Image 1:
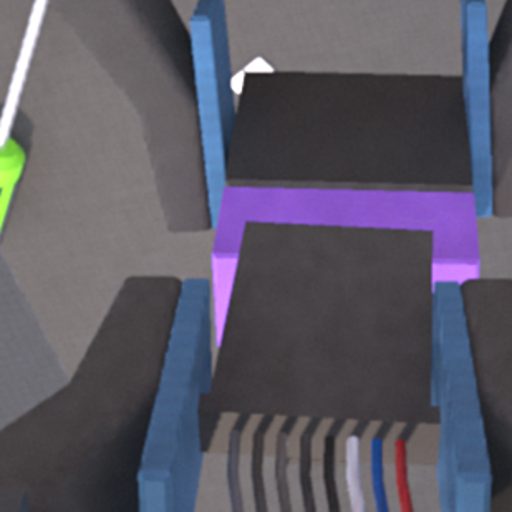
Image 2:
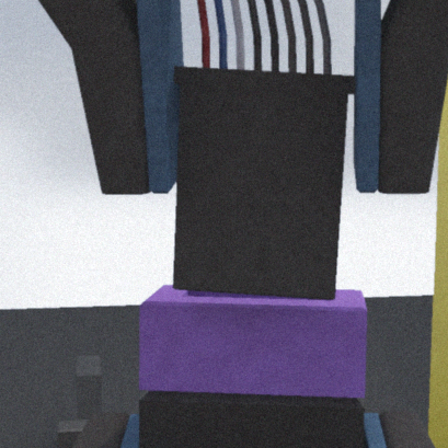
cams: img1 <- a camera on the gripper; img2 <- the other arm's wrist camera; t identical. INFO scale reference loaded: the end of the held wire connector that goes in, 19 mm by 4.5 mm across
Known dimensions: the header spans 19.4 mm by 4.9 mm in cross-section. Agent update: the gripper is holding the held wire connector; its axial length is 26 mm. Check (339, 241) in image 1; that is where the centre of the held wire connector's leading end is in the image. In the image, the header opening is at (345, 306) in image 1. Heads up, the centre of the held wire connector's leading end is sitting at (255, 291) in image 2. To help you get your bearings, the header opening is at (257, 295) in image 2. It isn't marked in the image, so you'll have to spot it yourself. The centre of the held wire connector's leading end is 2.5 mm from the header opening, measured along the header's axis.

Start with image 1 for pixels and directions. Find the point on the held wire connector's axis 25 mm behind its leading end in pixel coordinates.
(318, 431)

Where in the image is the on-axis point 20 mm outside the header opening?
(339, 458)

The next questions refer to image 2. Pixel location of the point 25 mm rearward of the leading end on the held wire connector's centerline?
(266, 78)

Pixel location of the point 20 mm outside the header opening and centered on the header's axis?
(259, 143)

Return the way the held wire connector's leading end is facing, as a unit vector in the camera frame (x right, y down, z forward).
[-0.06, 0.99, 0.12]

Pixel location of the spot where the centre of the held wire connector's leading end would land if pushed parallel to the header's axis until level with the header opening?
(254, 312)

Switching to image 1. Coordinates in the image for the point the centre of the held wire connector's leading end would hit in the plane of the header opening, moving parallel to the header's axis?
(339, 224)

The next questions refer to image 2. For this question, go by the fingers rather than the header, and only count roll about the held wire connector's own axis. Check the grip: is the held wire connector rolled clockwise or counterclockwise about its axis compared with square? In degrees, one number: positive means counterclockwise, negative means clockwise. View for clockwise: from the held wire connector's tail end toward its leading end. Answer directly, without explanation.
0

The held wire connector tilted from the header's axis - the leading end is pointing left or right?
Left

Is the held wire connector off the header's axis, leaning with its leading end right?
No

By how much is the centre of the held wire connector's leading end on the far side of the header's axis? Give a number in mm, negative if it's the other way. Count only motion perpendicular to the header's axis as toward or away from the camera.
-11.7

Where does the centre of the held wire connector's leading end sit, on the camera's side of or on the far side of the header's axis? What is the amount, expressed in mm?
Camera's side, 11.7 mm

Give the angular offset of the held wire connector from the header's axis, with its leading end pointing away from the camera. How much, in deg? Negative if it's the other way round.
2

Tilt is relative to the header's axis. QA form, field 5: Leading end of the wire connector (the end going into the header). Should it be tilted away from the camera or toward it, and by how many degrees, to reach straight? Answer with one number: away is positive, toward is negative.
-2°

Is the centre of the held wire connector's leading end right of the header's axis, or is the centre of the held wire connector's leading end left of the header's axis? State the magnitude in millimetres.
Left, 0.3 mm

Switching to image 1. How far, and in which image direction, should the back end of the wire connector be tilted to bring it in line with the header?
2° to the right

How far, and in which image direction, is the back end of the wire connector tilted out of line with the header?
2° to the left
